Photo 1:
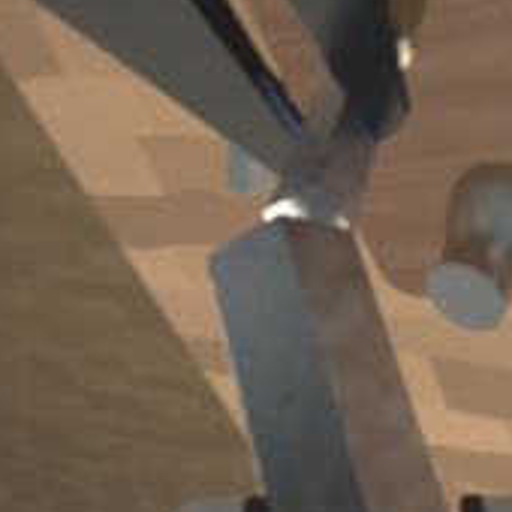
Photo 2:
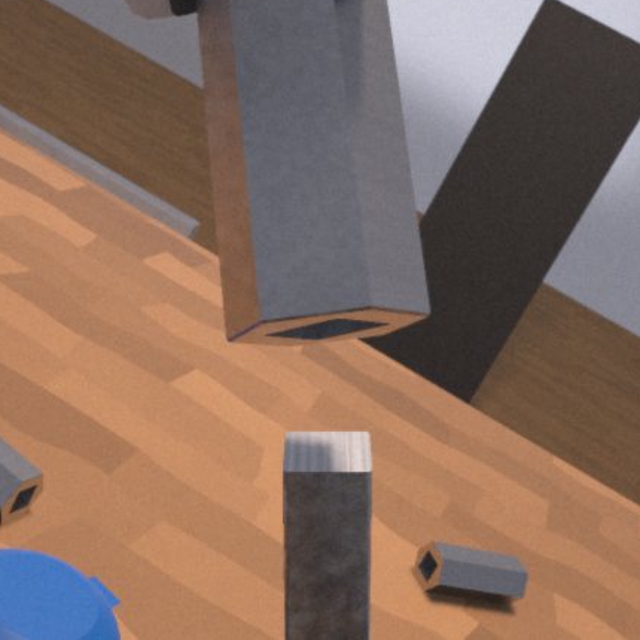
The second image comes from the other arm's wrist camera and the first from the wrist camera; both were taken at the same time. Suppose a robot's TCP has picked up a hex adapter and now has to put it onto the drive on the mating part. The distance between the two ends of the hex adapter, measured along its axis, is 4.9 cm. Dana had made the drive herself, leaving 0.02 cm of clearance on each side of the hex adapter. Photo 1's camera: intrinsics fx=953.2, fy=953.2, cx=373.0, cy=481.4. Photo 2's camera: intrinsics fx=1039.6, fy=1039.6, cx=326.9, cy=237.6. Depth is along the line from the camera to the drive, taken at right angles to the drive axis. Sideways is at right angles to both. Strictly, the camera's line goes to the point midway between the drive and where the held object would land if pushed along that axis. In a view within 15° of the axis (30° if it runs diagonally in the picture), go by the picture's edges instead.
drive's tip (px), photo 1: (309, 225)
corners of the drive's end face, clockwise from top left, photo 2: (285, 431), (369, 431), (372, 472), (282, 472)
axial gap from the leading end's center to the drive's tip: 14.9 mm
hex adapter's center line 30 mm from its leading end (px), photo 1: (340, 468)
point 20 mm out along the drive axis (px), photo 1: (283, 301)
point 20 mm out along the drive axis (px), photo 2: (327, 276)
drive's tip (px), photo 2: (327, 450)
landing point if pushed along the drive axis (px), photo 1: (300, 214)
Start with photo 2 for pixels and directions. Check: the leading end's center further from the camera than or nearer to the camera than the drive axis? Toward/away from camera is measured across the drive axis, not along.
nearer
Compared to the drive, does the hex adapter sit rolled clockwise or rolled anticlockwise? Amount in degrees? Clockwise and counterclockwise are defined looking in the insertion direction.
clockwise, 35.1 deg
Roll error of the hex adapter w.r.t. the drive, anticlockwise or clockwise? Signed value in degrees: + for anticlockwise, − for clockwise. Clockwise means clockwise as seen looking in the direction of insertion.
-35.1
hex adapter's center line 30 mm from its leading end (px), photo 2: (297, 61)
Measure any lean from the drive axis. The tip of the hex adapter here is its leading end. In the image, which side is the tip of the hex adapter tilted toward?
Right
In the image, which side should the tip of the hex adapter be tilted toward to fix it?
Left
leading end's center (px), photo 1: (281, 268)
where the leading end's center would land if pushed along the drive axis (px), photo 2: (327, 459)
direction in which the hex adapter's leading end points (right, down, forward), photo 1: [-0.27, -0.86, 0.43]
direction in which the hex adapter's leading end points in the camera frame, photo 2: [0.11, 0.97, -0.24]
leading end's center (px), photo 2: (327, 329)
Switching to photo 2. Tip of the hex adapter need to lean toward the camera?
No
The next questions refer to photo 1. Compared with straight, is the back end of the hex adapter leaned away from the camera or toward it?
Away from the camera
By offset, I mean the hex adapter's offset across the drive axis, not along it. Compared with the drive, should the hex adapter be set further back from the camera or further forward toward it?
Further back
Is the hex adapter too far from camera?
No
